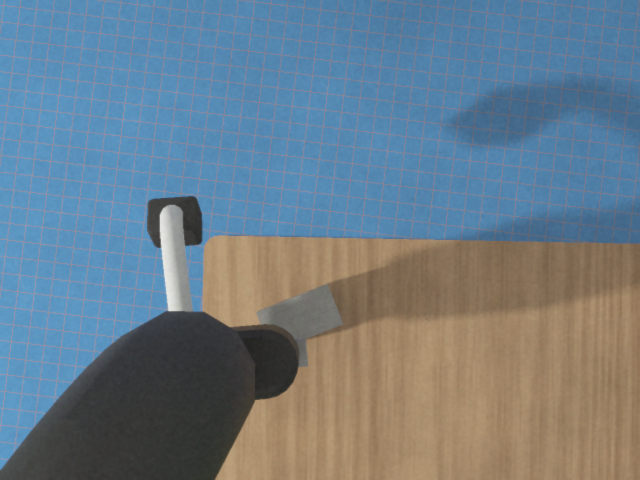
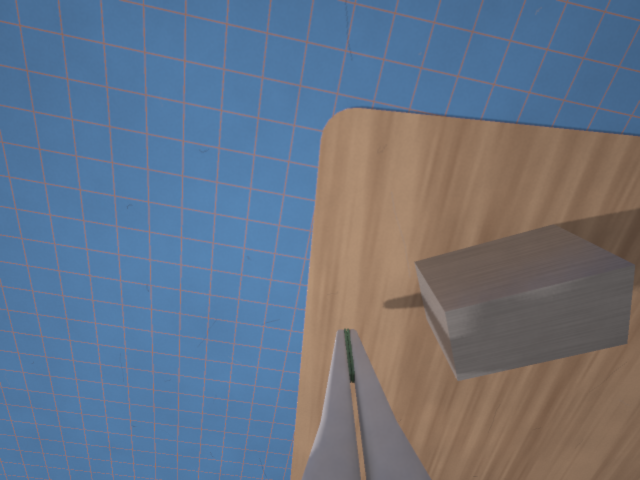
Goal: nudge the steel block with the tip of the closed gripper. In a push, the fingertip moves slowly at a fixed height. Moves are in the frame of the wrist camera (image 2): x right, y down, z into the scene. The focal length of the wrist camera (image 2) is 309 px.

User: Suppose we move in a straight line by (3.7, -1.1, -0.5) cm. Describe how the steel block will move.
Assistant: It slides along with almost no turn.

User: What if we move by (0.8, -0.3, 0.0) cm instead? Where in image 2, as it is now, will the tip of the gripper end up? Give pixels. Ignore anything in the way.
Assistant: (365, 326)

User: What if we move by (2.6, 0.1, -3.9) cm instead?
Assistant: (448, 378)

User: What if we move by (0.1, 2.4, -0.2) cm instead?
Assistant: (349, 392)

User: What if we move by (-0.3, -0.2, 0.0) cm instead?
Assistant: (339, 327)
